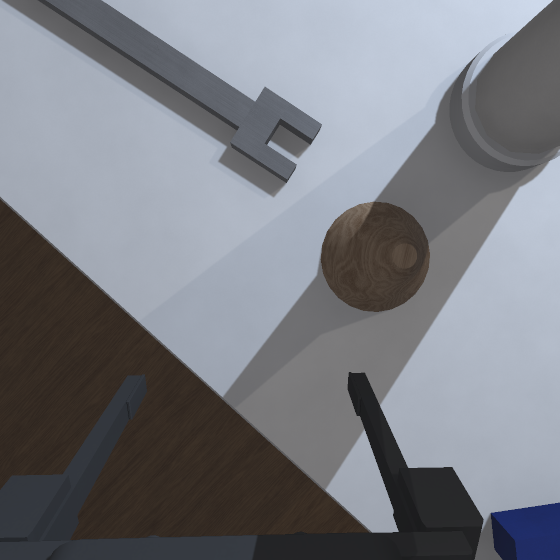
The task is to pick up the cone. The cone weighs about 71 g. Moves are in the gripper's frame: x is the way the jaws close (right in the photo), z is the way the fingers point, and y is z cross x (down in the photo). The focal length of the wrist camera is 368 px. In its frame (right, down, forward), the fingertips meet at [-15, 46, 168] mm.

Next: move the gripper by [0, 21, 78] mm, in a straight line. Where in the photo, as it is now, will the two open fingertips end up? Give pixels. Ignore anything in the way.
[186, 343] and [322, 342]

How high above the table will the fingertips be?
21 mm

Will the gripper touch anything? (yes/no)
no
